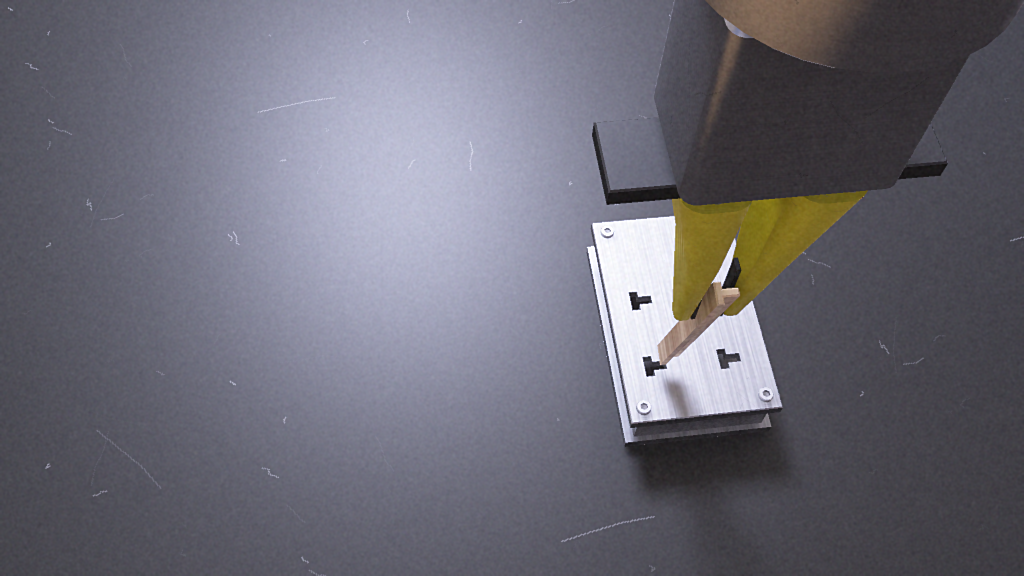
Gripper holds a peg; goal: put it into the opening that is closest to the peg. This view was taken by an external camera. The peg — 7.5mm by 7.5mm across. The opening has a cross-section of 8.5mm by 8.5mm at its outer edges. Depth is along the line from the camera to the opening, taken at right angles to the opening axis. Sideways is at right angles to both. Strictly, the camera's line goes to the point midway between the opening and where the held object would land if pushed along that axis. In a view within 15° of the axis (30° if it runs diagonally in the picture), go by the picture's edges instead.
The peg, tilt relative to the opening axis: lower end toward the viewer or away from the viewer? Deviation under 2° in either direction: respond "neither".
away

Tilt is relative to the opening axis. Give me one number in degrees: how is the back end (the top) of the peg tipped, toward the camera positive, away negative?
+12°

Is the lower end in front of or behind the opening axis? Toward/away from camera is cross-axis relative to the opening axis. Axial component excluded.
behind

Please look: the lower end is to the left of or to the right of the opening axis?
right

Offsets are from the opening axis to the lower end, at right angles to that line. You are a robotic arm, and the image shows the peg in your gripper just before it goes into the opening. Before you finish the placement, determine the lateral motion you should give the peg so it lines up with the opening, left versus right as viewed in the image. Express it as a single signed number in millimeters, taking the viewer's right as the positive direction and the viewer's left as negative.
-3.2 mm

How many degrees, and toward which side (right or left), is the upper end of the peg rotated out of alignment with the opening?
7° to the right

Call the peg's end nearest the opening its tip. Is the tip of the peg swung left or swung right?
It's swung left.
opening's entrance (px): (655, 365)
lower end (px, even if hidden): (668, 354)
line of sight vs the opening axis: 28°
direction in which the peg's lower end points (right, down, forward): [-0.08, 0.29, 0.95]
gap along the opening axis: 7.8 mm
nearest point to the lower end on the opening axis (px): (658, 356)
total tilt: 14°
